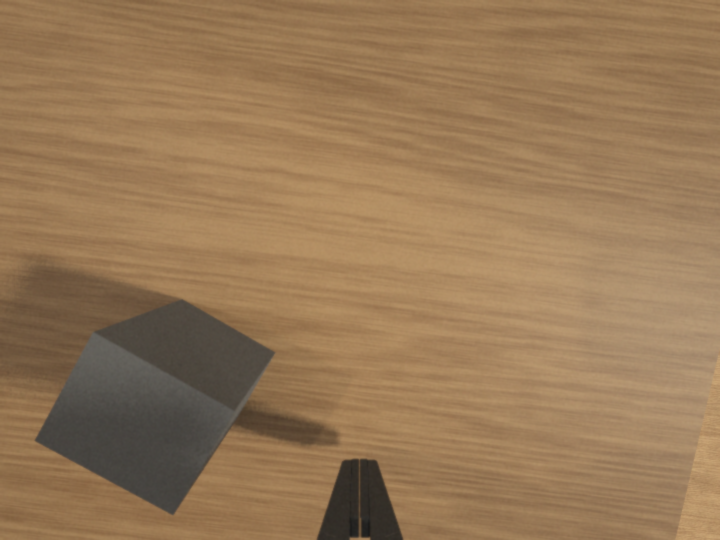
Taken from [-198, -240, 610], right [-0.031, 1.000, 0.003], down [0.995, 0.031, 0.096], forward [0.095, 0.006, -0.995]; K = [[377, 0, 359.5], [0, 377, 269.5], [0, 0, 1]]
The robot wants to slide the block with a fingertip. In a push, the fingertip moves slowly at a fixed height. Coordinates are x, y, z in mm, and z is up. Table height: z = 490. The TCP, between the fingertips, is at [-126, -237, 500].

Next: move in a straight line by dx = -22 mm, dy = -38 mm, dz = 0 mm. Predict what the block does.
It slides along with almost no turn.
